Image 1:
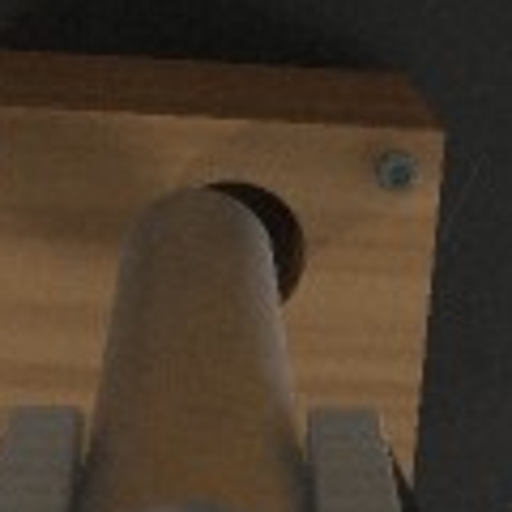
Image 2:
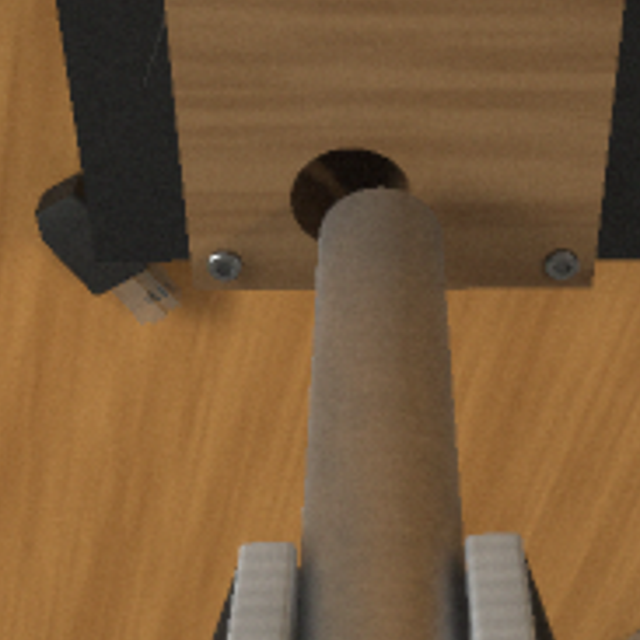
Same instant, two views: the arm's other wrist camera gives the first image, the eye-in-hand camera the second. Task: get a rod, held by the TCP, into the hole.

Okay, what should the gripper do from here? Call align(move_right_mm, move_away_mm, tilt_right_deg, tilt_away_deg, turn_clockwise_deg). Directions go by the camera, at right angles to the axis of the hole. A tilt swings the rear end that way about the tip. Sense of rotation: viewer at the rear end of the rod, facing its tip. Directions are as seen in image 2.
align(-4.5, -1.1, 0, 0, 0)
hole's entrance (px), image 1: [231, 253]
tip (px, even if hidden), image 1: [196, 257]
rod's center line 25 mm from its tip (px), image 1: [196, 320]
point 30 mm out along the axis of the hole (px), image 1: [236, 327]
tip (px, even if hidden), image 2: [380, 231]
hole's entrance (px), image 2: [351, 200]
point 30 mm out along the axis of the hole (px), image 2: [348, 321]
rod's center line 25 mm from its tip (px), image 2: [381, 336]
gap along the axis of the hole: 6.9 mm
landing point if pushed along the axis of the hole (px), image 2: [380, 206]
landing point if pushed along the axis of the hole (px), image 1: [197, 243]

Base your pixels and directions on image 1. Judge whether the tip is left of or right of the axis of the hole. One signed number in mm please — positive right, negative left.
-4.3

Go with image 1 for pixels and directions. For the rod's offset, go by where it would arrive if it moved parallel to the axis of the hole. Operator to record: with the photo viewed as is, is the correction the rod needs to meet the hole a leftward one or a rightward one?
Rightward
